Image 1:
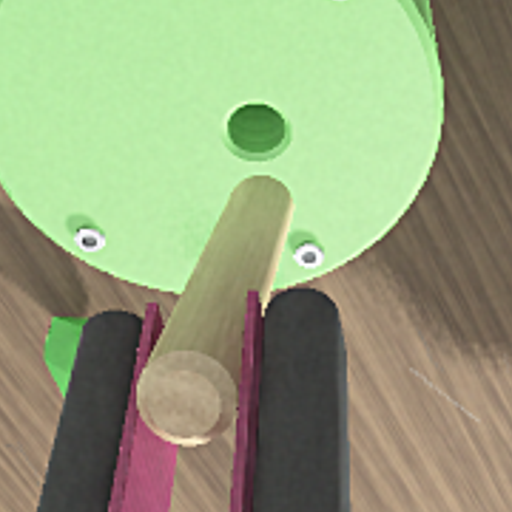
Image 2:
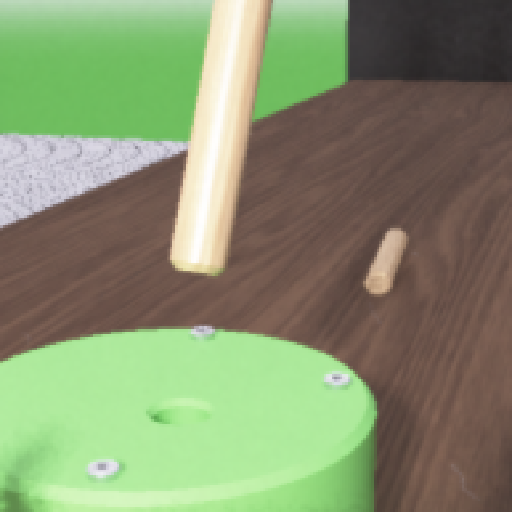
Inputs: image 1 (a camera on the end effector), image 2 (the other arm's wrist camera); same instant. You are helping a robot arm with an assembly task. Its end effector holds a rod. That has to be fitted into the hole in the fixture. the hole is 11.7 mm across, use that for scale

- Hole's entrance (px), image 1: x=256, y=131
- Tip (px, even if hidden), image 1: x=262, y=203
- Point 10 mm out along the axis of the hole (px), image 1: x=253, y=159
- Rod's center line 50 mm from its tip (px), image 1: x=224, y=299
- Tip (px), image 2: x=196, y=272
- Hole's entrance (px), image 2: x=180, y=411
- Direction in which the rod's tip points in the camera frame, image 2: [-0.17, 0.99, 0.00]
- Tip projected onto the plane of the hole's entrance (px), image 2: x=200, y=409
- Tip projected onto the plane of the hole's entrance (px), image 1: x=268, y=117
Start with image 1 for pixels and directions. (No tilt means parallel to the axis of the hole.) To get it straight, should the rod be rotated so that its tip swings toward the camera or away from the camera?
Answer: Toward the camera
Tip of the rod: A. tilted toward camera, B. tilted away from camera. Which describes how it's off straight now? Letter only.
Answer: B
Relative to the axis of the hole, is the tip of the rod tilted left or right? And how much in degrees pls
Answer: Right, 5°
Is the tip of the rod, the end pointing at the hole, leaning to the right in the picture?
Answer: Yes
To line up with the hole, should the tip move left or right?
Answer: Left
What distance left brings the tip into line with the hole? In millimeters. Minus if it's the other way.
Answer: 2.2
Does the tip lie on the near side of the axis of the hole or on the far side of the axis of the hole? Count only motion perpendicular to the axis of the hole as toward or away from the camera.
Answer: Near side
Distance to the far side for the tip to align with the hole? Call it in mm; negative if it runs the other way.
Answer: 3.4
